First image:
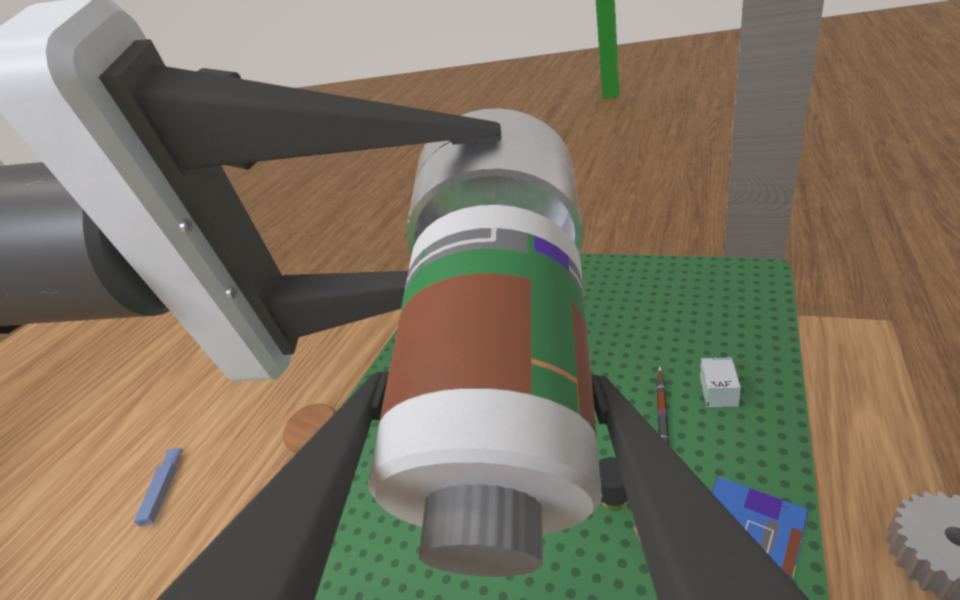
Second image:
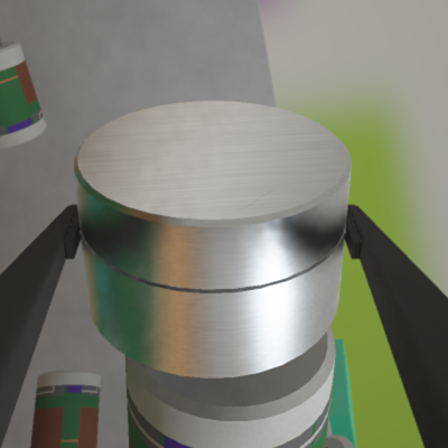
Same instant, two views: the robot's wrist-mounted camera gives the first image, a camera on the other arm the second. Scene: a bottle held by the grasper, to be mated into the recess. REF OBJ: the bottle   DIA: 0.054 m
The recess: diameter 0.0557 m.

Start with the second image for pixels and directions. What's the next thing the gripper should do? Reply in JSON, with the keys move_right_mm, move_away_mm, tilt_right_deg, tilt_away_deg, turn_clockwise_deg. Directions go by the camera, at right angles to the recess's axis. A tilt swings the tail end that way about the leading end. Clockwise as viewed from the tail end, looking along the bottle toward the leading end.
{"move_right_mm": -4.3, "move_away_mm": -0.9, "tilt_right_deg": 1, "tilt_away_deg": 2, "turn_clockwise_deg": 0}

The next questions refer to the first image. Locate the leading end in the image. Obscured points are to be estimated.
(495, 265)

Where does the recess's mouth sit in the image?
(494, 242)

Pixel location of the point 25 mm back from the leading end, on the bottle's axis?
(492, 327)

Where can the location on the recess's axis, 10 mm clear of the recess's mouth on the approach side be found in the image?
(494, 262)

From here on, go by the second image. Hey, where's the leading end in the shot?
(229, 328)

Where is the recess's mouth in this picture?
(212, 280)

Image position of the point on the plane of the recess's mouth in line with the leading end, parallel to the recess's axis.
(230, 278)

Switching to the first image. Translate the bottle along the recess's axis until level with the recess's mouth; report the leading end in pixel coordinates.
(495, 232)
